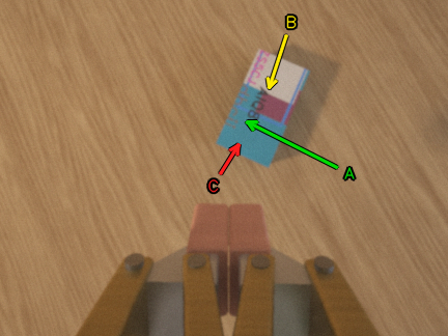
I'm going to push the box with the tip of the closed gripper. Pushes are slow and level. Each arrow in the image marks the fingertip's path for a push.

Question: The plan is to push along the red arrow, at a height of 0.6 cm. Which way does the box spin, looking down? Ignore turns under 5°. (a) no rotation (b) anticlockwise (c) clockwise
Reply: a
